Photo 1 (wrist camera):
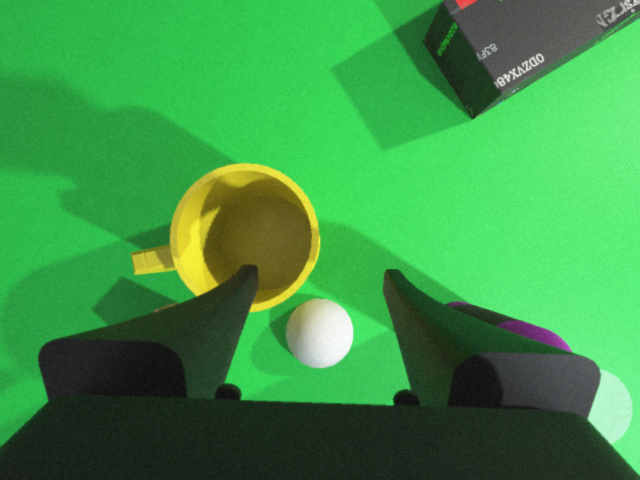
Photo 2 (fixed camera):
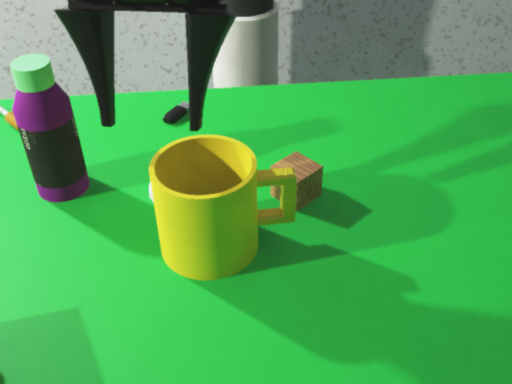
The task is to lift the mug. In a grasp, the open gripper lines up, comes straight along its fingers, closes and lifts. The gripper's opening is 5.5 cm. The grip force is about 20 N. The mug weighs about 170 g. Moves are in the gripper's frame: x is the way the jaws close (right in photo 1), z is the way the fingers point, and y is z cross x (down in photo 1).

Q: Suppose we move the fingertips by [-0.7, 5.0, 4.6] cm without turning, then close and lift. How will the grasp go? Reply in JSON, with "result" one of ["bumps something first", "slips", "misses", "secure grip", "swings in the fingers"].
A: {"result": "misses"}
